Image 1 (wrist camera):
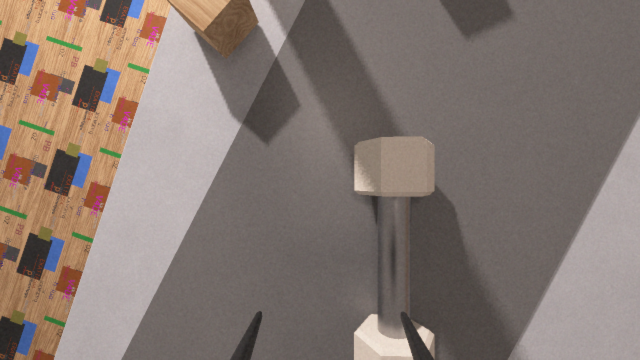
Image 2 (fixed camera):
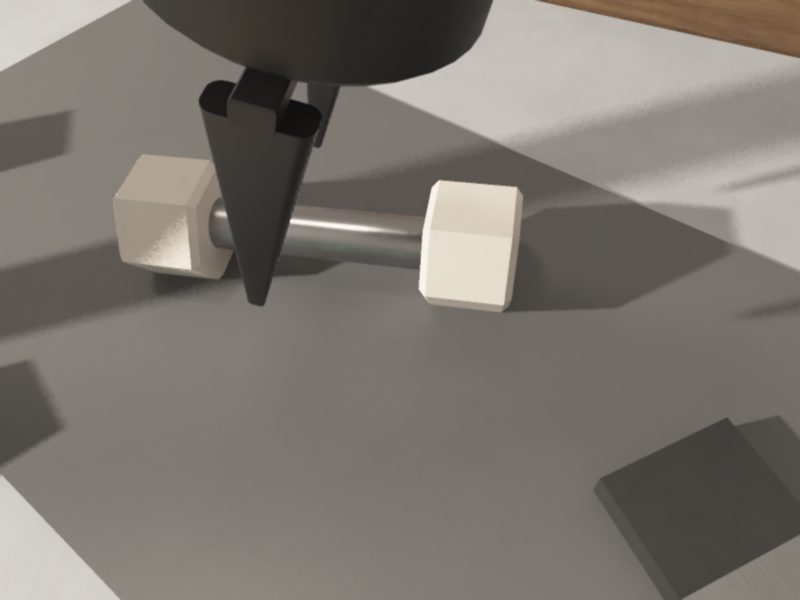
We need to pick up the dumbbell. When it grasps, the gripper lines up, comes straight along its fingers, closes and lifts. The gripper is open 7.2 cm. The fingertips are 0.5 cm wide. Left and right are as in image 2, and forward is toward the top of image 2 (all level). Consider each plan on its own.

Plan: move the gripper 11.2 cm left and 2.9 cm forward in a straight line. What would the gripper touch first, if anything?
Nothing

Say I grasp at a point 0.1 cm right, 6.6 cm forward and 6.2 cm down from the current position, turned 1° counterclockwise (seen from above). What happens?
It's held firmly, and lifts cleanly.

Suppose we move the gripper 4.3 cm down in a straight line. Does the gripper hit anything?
No
